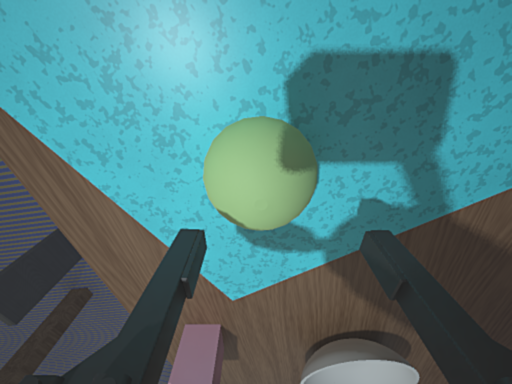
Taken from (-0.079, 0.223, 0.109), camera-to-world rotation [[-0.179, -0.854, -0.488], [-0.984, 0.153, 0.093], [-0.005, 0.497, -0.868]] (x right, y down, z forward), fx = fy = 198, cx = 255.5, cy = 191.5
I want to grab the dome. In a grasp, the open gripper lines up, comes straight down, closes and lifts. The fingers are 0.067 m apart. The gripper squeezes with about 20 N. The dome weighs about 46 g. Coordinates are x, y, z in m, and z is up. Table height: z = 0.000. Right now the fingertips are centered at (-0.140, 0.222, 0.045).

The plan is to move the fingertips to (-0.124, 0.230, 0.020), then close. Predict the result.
It slips out of the fingers as they lift.

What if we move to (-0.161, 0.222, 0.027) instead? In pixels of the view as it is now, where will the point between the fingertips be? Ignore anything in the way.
(284, 243)

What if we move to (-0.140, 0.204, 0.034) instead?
(317, 217)

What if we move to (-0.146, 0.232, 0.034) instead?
(263, 232)

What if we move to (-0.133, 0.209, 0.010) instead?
(298, 181)
